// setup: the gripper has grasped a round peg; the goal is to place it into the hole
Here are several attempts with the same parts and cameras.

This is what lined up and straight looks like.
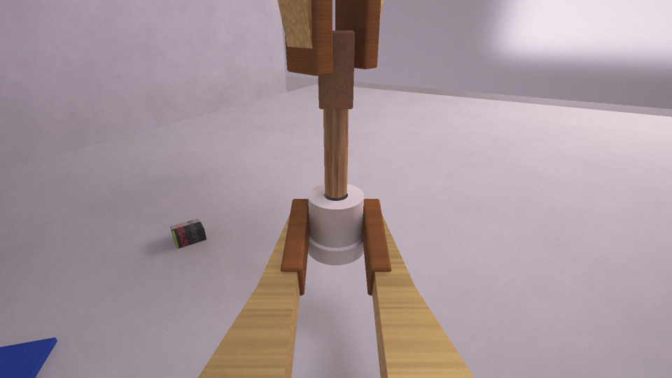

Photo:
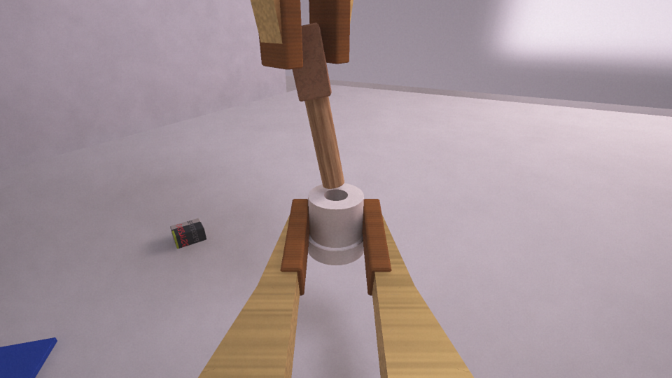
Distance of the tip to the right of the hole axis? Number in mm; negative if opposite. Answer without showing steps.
-0.8
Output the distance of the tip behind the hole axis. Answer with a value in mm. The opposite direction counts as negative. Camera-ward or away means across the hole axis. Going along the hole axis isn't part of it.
2.9
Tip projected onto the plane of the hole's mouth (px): [333, 191]
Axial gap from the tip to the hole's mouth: 2.7 mm

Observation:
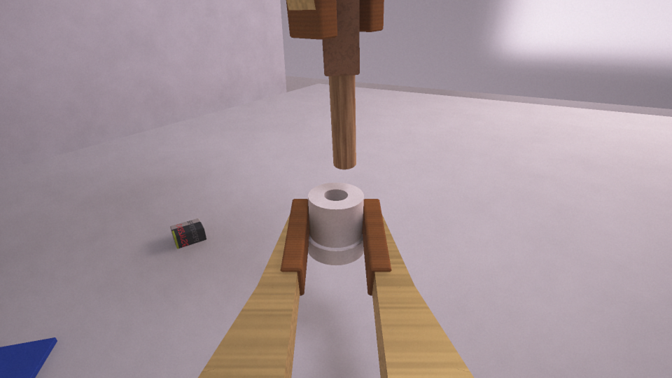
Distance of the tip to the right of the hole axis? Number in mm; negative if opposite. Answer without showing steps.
3.2
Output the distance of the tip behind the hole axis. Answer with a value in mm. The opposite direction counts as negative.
3.2
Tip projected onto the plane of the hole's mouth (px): [344, 191]
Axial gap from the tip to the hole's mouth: 10.9 mm

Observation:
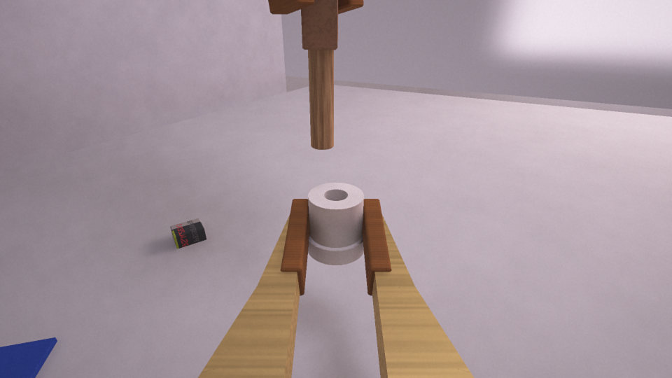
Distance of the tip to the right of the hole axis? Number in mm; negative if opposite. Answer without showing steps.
-4.8
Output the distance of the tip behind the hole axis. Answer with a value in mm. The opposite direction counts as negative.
5.4
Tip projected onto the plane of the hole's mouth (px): [323, 188]
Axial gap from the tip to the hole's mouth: 17.2 mm

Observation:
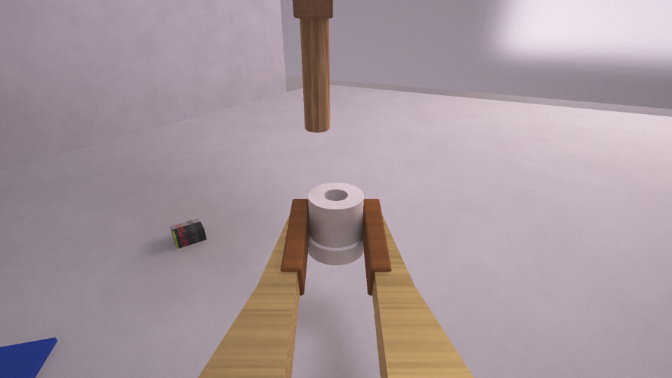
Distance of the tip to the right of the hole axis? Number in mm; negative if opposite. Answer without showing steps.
-6.2
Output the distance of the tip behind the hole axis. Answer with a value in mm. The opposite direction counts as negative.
-1.4
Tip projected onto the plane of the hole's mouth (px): [319, 196]
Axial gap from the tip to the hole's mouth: 25.9 mm

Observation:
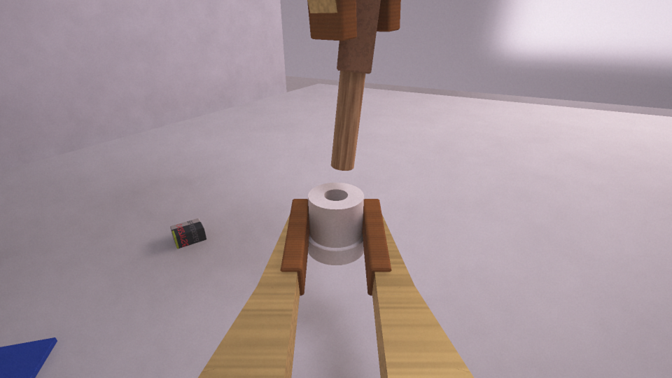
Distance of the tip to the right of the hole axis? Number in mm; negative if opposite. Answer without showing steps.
2.3
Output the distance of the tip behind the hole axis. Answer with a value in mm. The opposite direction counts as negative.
0.7
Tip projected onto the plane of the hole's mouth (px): [342, 194]
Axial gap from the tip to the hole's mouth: 11.0 mm

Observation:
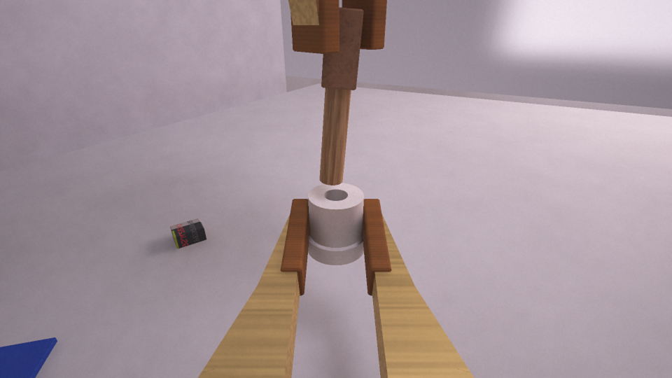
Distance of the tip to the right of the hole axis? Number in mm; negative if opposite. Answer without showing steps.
-1.8
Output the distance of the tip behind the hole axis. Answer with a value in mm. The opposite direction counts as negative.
-1.7
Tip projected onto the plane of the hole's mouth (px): [331, 197]
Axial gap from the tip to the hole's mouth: 6.5 mm

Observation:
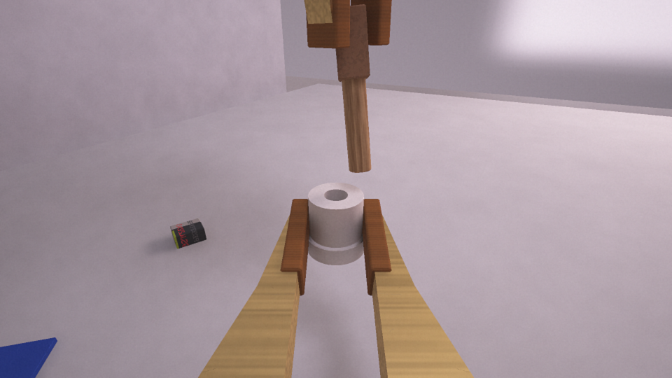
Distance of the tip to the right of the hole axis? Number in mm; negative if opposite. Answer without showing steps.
8.9
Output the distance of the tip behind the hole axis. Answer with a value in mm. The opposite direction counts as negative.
4.6
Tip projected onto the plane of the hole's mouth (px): [359, 189]
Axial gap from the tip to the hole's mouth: 8.1 mm
